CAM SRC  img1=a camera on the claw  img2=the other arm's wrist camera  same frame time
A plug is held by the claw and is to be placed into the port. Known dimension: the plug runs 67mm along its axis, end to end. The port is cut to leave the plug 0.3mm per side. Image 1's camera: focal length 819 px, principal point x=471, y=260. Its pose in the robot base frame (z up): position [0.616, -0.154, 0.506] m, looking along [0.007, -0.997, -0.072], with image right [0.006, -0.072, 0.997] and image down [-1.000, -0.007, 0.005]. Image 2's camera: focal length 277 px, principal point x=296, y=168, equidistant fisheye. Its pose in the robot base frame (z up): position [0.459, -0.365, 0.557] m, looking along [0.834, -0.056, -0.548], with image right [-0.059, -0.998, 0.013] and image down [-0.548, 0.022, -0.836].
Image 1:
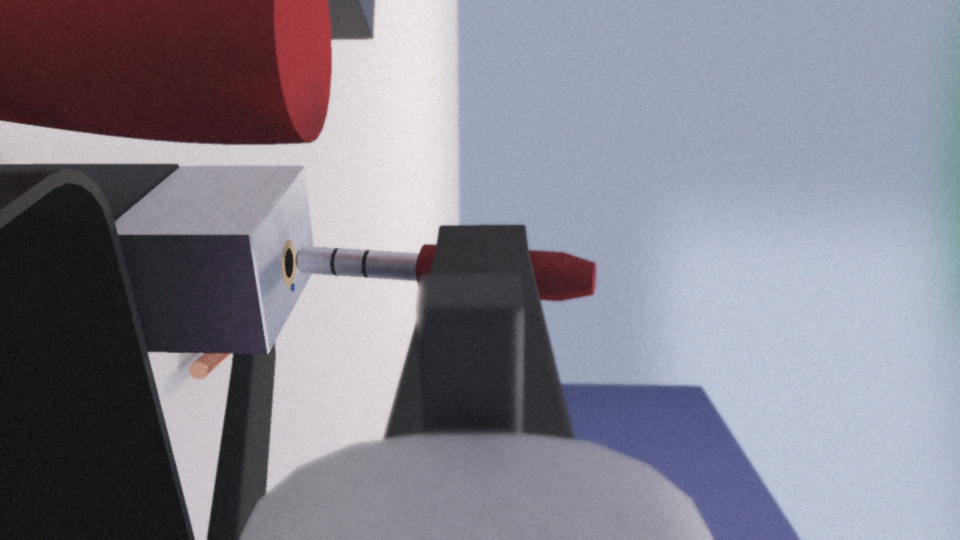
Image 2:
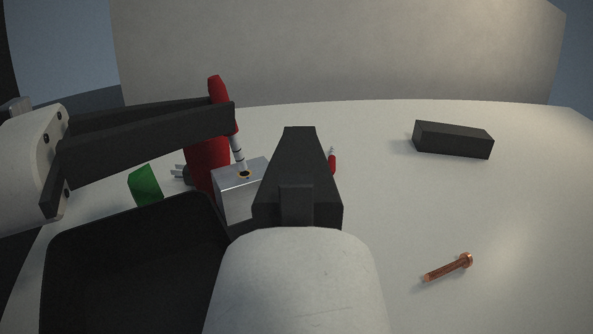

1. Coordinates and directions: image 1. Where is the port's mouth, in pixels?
x=288, y=263
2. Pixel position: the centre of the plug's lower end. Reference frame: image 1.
x=299, y=259
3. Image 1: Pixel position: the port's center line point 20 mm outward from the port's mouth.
x=374, y=263
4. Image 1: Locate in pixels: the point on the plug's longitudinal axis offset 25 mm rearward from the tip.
x=402, y=266
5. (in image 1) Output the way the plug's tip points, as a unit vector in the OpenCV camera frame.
[-0.97, -0.06, 0.25]
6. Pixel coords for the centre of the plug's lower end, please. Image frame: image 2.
x=243, y=169
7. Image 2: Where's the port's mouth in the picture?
x=244, y=173
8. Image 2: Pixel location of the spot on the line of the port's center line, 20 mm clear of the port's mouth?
x=241, y=148
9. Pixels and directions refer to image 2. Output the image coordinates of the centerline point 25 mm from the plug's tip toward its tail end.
x=232, y=138
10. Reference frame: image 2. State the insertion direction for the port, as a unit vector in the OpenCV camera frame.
[-0.01, 0.84, 0.55]
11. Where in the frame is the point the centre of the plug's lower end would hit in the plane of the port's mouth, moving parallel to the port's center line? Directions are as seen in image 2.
x=243, y=172
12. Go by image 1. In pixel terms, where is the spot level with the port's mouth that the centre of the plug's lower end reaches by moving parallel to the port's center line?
x=288, y=259
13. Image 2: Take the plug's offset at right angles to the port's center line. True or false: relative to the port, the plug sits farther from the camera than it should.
True
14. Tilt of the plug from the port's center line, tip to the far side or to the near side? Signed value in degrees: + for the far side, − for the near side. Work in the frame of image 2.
+2
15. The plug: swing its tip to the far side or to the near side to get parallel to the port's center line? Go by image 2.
Near side
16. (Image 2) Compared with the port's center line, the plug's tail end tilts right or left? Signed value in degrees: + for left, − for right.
+11
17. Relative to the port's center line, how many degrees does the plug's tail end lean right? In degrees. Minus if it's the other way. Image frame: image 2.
-11
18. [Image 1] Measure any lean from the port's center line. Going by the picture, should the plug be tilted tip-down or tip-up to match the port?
tip-down
